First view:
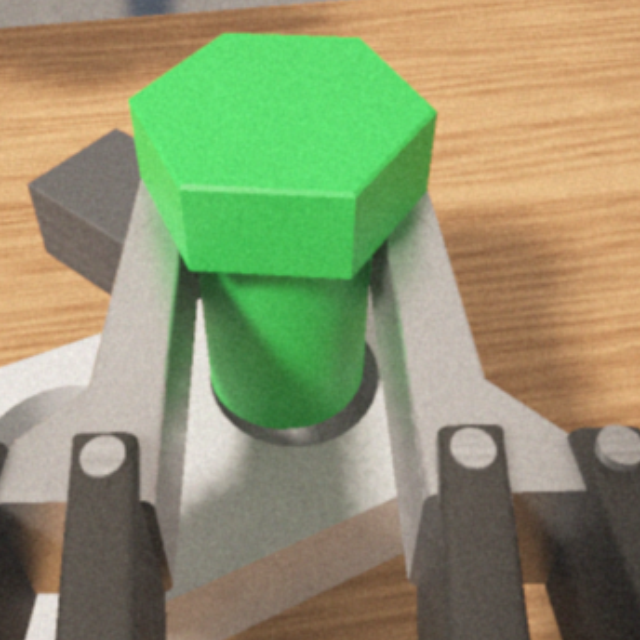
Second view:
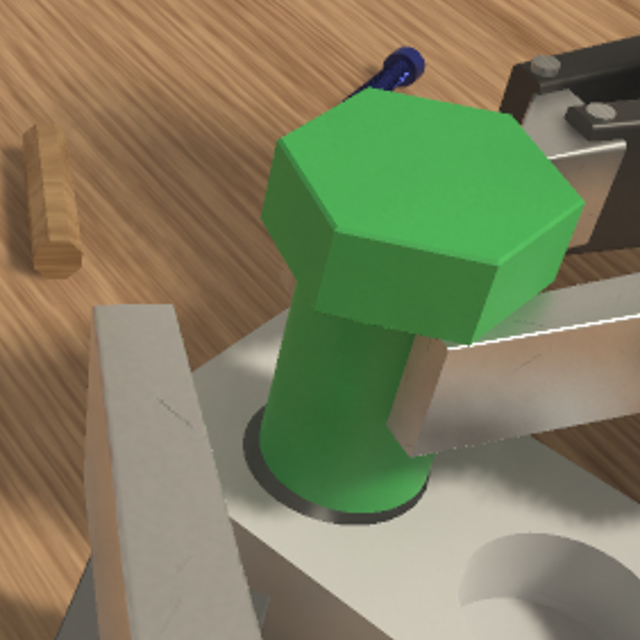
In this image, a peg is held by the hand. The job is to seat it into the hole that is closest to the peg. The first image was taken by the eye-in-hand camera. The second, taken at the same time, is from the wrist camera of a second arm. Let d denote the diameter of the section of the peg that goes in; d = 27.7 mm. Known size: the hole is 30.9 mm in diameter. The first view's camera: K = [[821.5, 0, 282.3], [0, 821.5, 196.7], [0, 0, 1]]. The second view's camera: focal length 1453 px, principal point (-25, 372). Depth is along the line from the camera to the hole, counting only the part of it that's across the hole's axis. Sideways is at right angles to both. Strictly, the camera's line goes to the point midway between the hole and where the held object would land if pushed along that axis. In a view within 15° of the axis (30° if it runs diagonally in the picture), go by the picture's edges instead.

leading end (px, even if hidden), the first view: (286, 367)
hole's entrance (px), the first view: (294, 371)
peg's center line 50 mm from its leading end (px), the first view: (281, 150)
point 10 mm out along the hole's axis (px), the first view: (294, 336)
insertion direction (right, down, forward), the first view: [0.01, 0.75, 0.66]
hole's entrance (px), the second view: (335, 455)
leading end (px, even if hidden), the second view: (341, 455)
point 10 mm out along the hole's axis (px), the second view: (347, 412)
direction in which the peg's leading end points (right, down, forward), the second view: [-0.03, 0.72, 0.69]
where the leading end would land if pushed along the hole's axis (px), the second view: (340, 461)
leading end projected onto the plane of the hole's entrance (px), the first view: (286, 372)
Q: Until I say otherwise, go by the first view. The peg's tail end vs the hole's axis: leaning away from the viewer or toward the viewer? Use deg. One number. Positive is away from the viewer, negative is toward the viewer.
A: 0
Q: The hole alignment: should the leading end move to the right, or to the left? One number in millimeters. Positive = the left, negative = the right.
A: -1.4
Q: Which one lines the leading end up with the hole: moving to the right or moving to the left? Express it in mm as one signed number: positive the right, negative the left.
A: 1.4
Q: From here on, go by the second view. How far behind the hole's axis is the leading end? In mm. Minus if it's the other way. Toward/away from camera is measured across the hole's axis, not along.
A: -1.1
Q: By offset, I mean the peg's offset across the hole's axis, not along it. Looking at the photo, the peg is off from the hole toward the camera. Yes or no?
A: Yes
